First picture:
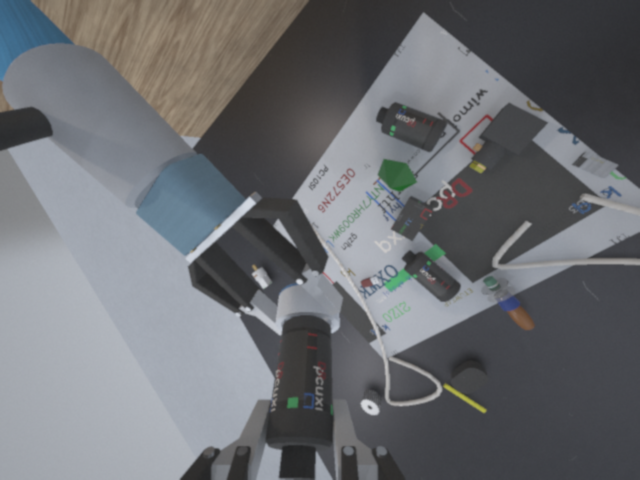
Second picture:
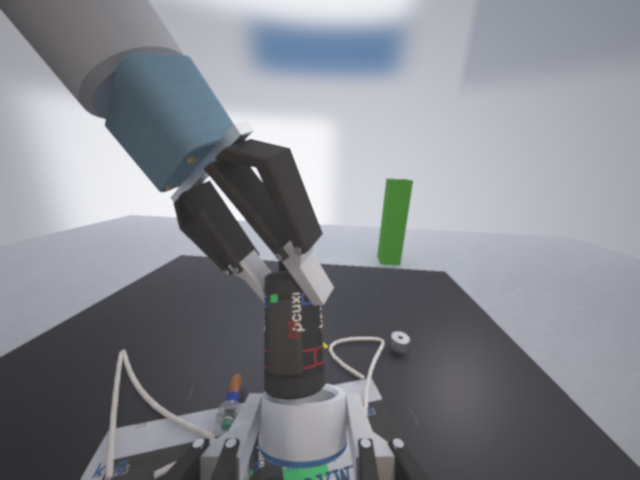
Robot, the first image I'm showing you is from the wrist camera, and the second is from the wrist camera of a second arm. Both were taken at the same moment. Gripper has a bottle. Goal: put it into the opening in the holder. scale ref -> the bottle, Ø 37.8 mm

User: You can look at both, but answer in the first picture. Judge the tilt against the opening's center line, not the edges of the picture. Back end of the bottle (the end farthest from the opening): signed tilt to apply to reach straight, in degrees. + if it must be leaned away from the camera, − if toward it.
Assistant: 6°

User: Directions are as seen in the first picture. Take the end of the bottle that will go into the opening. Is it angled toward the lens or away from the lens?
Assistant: Away from the lens

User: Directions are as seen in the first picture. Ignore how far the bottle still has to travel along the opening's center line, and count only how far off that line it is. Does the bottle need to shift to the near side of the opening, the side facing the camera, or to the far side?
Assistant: far

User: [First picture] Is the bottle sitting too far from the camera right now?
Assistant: No

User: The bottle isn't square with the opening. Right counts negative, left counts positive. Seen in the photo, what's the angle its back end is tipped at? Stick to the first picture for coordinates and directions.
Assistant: 2°
